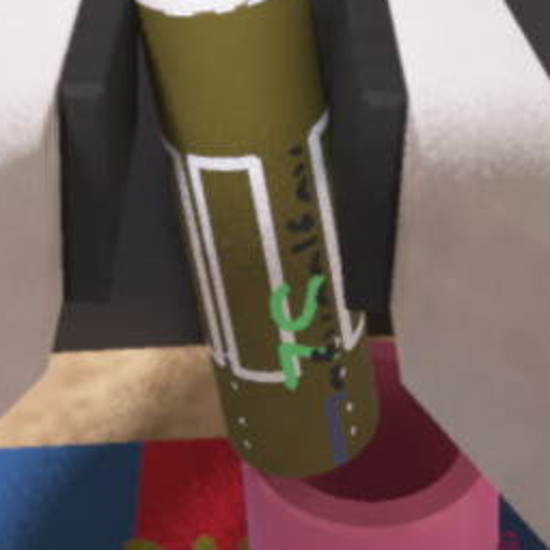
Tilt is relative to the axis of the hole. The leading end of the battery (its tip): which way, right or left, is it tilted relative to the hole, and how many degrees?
Right, 5.9°
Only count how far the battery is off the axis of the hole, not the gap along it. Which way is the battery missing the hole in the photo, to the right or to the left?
It's missing it to the left.
